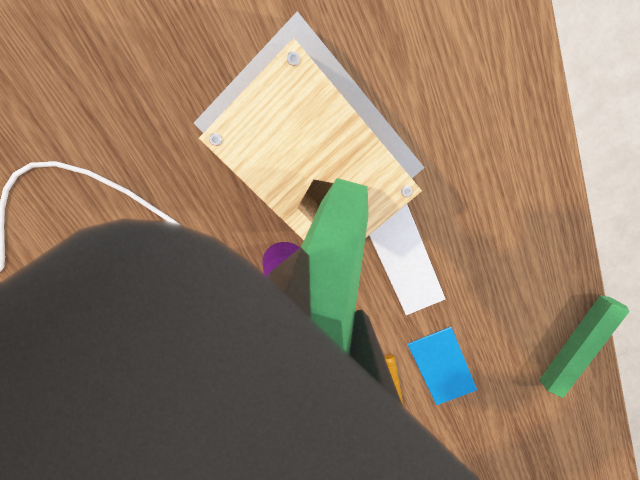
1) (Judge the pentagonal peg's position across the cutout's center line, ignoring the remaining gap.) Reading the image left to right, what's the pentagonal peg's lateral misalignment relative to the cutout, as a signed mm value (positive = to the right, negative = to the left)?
+10 mm
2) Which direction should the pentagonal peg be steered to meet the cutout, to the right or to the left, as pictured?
It should be steered to the left.
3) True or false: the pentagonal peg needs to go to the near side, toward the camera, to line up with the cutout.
False
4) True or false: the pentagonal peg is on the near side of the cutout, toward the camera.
True
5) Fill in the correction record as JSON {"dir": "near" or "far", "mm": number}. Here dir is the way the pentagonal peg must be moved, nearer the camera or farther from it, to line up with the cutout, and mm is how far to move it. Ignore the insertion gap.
{"dir": "far", "mm": 3}
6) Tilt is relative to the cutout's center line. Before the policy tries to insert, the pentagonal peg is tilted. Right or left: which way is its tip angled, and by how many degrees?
Right, 12 degrees
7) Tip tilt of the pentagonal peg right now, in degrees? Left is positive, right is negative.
-12°
